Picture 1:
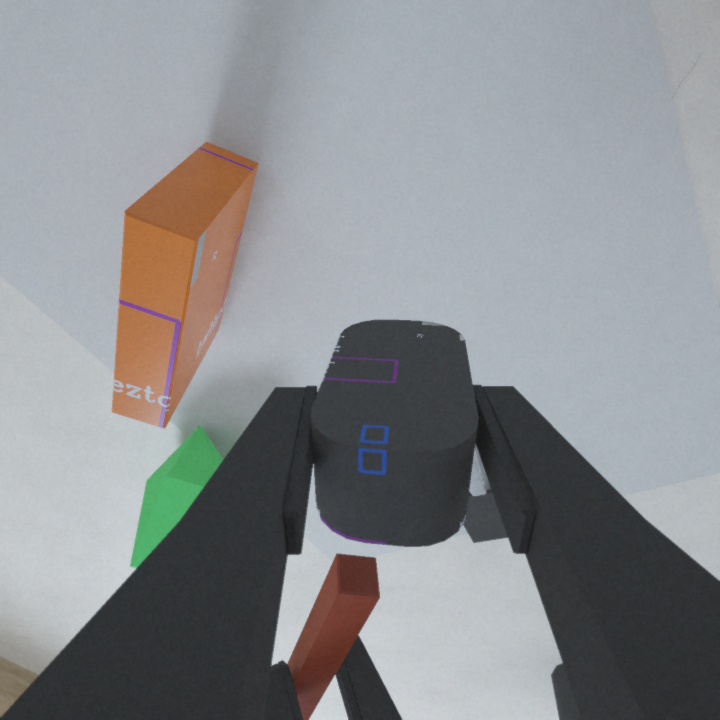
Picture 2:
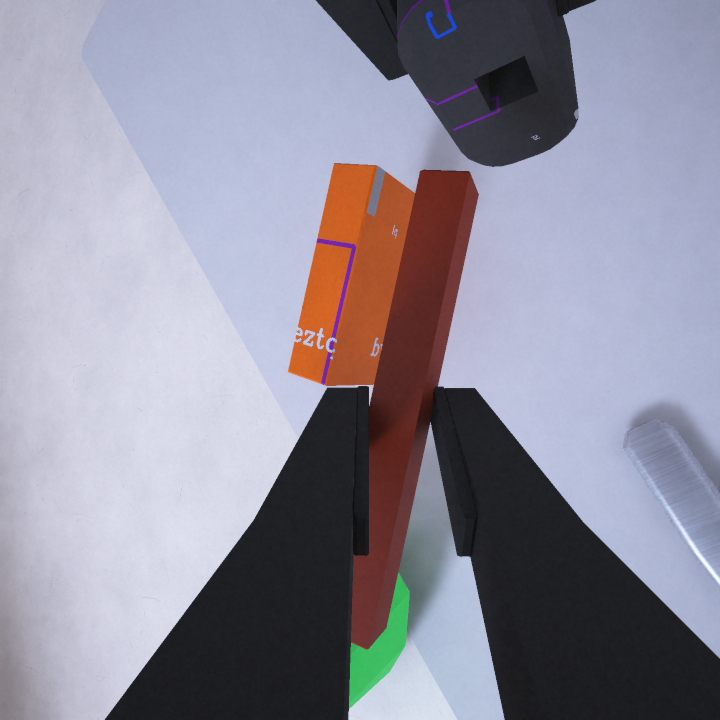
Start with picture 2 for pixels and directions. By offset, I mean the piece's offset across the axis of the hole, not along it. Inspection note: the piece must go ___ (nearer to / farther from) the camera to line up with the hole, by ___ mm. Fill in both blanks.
Farther from, 3.6 mm
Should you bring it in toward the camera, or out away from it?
Out away from it
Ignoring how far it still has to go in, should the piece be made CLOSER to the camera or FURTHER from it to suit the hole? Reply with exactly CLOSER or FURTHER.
FURTHER
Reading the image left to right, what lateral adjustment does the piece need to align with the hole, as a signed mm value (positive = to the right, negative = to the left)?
+9.4 mm
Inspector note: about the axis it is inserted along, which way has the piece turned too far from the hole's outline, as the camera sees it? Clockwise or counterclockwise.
clockwise
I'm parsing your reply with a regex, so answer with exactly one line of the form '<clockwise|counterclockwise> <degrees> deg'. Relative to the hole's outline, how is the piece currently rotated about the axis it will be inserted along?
clockwise 12 deg
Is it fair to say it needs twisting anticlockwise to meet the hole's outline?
Yes
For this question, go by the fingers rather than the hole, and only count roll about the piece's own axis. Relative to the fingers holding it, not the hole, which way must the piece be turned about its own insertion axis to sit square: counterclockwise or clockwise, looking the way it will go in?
Clockwise
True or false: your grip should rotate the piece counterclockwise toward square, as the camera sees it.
False
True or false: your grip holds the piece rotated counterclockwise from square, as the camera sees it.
True
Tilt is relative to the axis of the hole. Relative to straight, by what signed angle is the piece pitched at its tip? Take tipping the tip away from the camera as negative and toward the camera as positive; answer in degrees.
+11°
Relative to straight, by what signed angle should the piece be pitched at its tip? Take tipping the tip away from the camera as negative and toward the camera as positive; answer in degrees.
-11°
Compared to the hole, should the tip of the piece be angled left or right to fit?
Left.
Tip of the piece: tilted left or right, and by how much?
Right by 15°
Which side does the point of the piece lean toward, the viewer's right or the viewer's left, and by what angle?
The viewer's right, 15°
